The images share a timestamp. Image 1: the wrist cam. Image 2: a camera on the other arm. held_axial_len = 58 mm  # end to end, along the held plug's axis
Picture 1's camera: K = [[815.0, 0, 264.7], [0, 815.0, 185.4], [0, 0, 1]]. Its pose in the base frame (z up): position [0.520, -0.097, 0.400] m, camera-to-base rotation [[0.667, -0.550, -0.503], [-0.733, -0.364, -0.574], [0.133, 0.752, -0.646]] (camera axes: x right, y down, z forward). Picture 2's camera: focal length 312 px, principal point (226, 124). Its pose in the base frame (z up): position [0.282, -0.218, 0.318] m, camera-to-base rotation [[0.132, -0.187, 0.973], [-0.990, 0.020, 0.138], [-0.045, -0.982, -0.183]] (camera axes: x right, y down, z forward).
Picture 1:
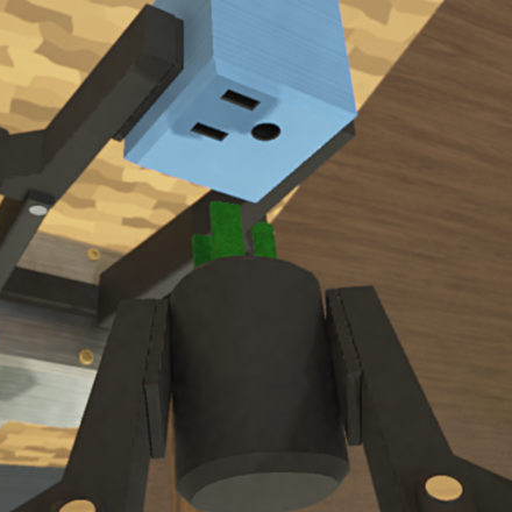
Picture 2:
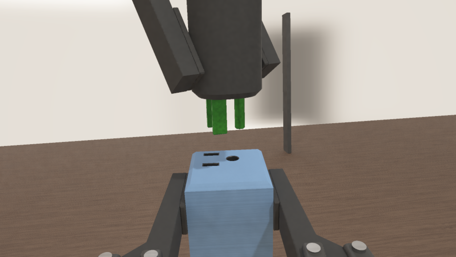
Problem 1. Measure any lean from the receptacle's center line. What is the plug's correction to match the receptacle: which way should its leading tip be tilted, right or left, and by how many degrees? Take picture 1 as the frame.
Right, 2 degrees

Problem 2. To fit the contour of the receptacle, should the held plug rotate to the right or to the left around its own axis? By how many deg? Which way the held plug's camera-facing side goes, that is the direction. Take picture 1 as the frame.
13° right

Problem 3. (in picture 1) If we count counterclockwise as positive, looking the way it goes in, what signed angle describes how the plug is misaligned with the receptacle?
13°

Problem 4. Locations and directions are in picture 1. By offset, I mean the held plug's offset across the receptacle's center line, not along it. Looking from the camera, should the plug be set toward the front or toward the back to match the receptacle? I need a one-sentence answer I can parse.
It should be set toward the front.

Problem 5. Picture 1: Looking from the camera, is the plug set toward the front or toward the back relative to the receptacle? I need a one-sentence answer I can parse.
It is set toward the back.

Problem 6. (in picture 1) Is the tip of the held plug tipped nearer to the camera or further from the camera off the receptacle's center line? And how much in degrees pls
2° further

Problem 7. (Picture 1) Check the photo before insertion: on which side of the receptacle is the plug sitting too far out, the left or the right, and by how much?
The left, 2.8 mm

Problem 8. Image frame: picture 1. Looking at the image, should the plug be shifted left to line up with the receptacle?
No
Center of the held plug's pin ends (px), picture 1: (237, 223)
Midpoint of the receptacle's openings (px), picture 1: (244, 123)
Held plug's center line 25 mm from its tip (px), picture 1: (247, 325)
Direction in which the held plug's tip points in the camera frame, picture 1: [-0.10, -0.80, 0.60]
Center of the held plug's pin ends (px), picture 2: (227, 129)
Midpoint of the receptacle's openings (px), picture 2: (221, 158)
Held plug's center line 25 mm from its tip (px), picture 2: (226, 74)
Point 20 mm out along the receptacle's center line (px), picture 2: (219, 121)
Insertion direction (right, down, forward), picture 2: [0.04, 0.95, 0.31]
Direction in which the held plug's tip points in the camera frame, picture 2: [0.03, 0.97, 0.25]
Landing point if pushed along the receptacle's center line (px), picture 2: (229, 167)
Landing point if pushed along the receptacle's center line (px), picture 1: (233, 153)

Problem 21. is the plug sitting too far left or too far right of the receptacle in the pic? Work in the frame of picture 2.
too far right

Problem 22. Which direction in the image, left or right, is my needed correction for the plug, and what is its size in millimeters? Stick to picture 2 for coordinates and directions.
Left, 3.8 mm
